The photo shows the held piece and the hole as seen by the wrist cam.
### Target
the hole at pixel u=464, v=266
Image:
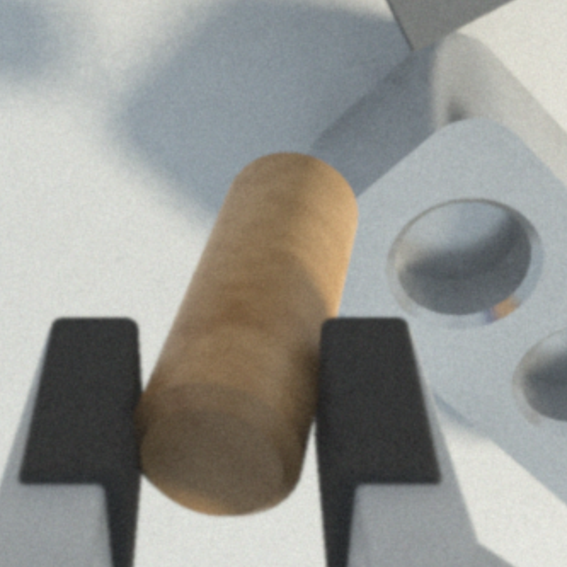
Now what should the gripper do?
Tilt the held piece's back end 8° right, pivoting on its tip. Shift the held piece 25.2 mm right and 17.2 mm away from the camera. Then push it straight in.
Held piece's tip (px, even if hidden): [293, 206]
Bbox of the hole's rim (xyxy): [396, 208, 532, 321]
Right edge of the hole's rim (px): [532, 259]
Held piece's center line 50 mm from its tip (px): [225, 419]
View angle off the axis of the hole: 34°
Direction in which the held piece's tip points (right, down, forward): [0.20, -0.62, 0.76]
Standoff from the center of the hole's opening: 5.0 mm
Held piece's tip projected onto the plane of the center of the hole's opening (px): [293, 190]
